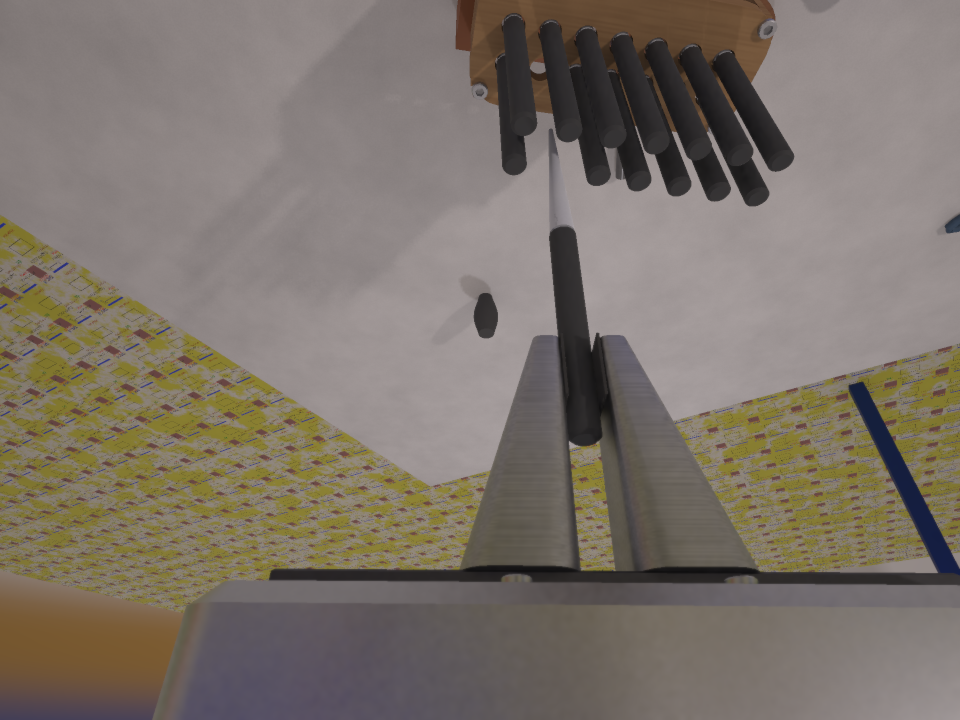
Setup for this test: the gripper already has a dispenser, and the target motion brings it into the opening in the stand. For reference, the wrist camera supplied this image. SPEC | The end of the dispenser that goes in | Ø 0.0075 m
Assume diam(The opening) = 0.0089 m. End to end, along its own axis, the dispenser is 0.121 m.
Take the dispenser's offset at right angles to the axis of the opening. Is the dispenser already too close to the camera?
No
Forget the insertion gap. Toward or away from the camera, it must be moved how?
Toward the camera
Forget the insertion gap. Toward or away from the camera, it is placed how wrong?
Too far away from the camera
